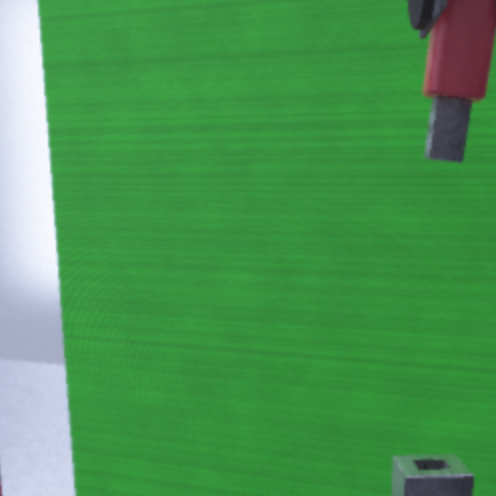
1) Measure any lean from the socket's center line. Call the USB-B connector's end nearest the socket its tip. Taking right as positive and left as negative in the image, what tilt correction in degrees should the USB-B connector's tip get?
7°

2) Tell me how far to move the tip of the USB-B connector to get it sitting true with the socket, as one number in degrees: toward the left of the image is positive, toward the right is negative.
-7°

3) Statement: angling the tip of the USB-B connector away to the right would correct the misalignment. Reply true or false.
true

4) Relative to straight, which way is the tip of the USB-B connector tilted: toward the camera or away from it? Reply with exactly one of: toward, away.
away

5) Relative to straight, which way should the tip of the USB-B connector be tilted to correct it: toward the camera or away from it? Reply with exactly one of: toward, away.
toward
